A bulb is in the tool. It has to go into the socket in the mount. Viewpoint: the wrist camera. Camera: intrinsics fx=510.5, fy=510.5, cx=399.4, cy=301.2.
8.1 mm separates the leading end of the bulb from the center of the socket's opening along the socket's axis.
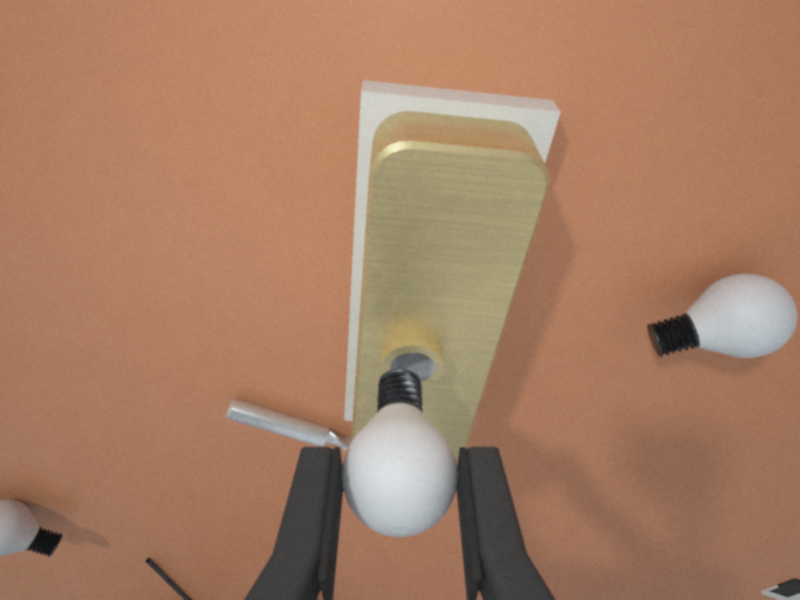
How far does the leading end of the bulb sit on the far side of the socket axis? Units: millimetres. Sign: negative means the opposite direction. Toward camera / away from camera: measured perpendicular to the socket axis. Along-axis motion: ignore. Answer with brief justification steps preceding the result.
Leading end at (399, 382), socket at (412, 368)
Gap along the axis ≈ 8.1 mm
Pushed straight in, it lands at (399, 360)
Its miss has a component of 7.9 px to the near side
Scale that way ≈ 2.39 px/mm
Offset = 7.9 / 2.39 = 3.3 mm
Final answer: -3.3
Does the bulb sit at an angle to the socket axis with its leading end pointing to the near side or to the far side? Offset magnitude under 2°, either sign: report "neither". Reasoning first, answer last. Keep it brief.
If it were straight, the bulb would be seen about 49° from end-on
It's seen about 49° from end-on
Its rear end leans 49 - 49 = 0°
Final answer: neither
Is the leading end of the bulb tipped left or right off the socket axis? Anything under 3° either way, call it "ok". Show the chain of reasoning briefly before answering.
Leading end at (399, 382)
30 mm back along its center line: (399, 483)
If it were straight, that would be at (399, 483)
The difference has a component of 0.0 px right
At about 4.41 px/mm, that's 0.0 / 4.41 = 0.0 mm
Its rear end leans asin(0.0 / 30) = 0° that way
Final answer: ok
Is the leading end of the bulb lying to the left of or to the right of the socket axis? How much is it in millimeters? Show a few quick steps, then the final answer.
Leading end at (399, 382), socket at (412, 368)
Gap along the axis ≈ 8.1 mm
Pushed straight in, it lands at (399, 360)
Its miss has a component of 12.6 px left
Scale that way ≈ 3.5 px/mm
Offset = 12.6 / 3.5 = 3.6 mm
Final answer: left, 3.6 mm
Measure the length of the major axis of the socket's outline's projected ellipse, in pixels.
45 px
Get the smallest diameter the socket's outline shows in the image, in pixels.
31 px
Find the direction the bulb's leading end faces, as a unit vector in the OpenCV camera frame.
[0.00, -0.65, 0.76]
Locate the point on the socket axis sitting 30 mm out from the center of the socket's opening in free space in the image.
(414, 460)
